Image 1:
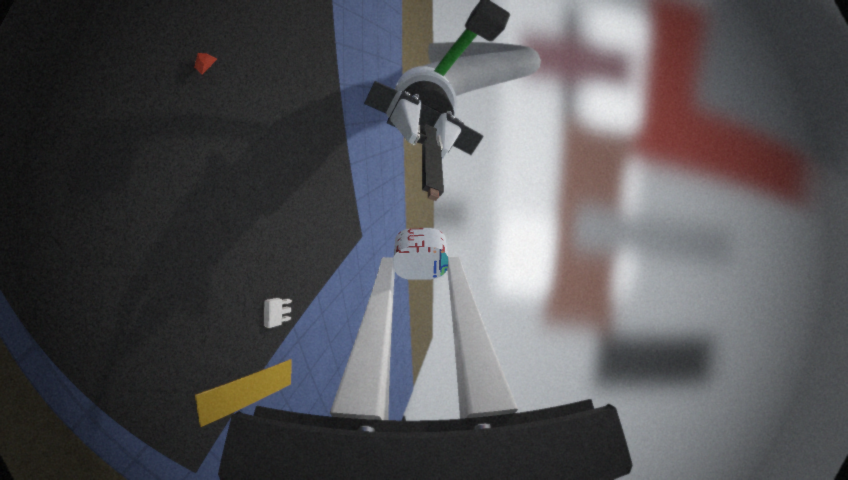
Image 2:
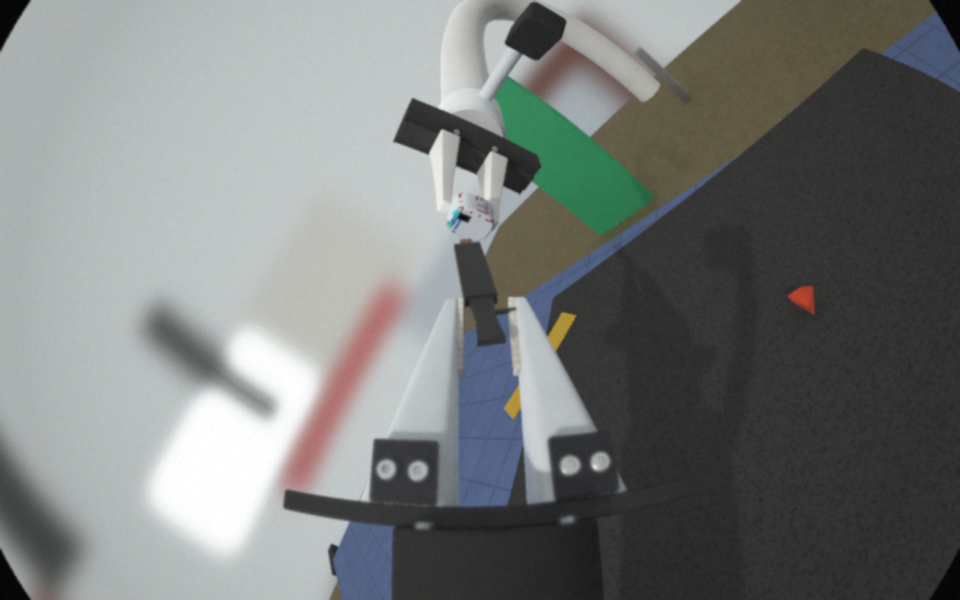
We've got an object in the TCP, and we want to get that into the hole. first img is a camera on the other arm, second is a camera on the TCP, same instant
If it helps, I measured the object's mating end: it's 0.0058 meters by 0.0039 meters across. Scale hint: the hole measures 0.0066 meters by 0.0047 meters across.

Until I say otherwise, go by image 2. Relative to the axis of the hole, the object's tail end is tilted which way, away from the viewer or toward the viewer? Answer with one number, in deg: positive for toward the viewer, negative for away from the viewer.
16
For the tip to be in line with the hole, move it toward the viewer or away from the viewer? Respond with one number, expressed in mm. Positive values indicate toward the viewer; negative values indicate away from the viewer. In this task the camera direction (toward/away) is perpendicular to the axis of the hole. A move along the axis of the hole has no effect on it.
-7.2
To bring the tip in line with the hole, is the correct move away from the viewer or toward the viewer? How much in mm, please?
Away, 7.2 mm
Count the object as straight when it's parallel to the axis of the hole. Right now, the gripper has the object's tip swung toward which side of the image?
Left
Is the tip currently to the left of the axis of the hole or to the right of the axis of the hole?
Right
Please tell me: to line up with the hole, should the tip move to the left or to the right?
Left
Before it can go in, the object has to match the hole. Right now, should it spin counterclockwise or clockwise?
clockwise
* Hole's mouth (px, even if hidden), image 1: [431, 237]
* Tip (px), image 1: [433, 198]
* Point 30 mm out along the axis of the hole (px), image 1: [429, 206]
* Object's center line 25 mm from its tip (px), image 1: [432, 169]
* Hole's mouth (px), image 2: [464, 217]
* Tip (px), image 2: [465, 242]
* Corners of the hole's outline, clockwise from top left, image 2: [461, 212], [471, 217], [467, 222], [457, 218]
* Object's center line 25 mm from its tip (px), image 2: [472, 267]
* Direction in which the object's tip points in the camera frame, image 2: [-0.15, -0.58, 0.80]
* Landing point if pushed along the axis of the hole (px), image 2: [466, 207]
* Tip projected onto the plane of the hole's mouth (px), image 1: [436, 227]
